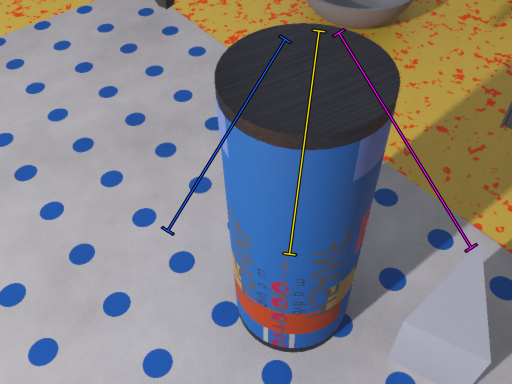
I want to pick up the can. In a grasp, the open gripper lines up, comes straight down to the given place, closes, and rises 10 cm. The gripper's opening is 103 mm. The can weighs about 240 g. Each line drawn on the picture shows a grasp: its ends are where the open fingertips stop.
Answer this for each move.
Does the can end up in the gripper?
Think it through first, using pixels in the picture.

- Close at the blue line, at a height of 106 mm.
Open fingertips: (167, 230) and (285, 39)
Way in: clear.
The fingers overlap it by 28 mm from their tips.
They only catch its edge, so the first finger pushes it aside.
Answer: No
